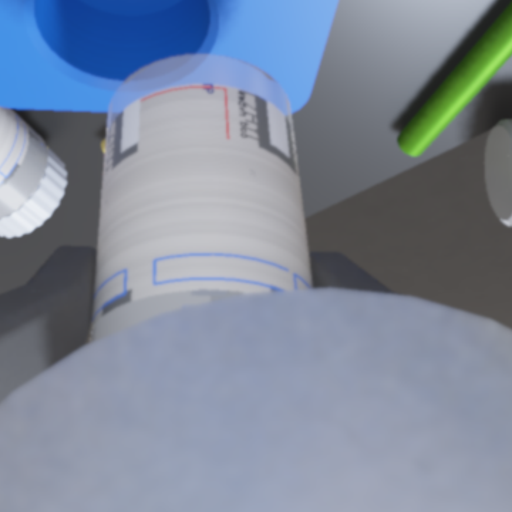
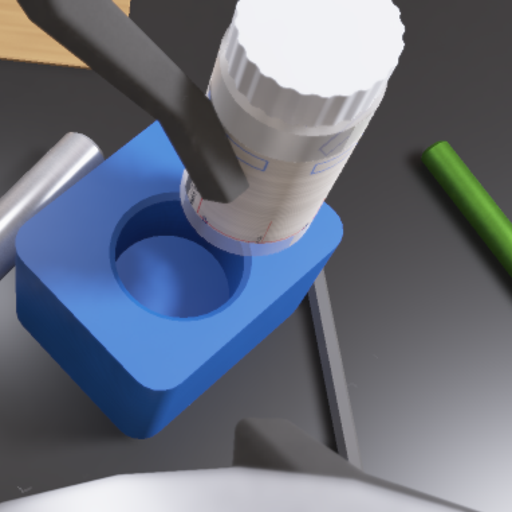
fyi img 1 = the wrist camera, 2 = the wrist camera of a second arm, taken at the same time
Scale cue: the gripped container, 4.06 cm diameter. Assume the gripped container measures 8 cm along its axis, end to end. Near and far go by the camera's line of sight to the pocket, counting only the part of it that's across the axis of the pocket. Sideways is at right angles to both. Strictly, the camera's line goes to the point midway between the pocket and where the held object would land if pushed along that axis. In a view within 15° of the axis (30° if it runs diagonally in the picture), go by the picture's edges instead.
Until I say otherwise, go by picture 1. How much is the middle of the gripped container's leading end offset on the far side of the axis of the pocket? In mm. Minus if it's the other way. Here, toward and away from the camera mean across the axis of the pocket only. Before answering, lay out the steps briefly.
Picture 1: leading end at (199, 114), pocket at (122, 25)
Picture 2: leading end at (246, 198), pocket at (180, 254)
Let g be the gap along the axis, d the offset away from picture 1's camera, and s the offset to the right in picture 1
s ≈ 18.1 mm
In picture 1 it looks 17.9 mm out along the axis: 0.67 g + 0.74 d - 0.06 s = 17.9
In picture 2 it looks 22.2 mm out along the axis: 0.46 g - 0.42 d + 0.79 s = 22.2
Solving: g = 22.2 mm, d = 5.5 mm
So: +5.5
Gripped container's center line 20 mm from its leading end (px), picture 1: (200, 186)
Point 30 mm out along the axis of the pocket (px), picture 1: (115, 122)
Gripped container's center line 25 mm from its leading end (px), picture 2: (265, 154)
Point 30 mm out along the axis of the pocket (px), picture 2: (195, 209)
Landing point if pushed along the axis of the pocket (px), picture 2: (231, 232)
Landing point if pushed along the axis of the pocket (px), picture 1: (197, 44)
